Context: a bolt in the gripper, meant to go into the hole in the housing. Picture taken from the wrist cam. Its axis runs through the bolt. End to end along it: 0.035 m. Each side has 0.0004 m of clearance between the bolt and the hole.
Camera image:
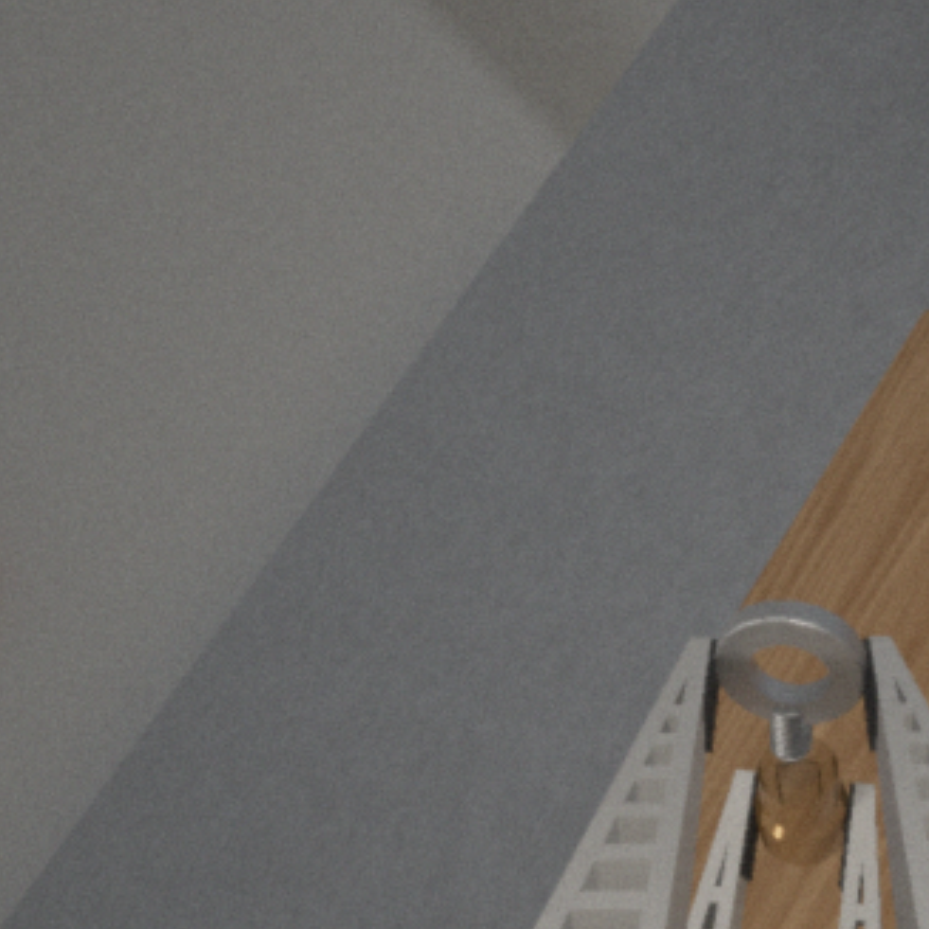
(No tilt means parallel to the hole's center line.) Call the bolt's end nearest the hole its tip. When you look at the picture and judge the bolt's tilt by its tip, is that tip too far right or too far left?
The tip is too far left.
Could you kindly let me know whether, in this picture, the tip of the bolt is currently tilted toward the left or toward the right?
The tip is tilted toward the left.
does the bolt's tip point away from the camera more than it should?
no
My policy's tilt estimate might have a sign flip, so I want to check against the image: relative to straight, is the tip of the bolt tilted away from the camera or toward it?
The tip is tilted toward the camera.
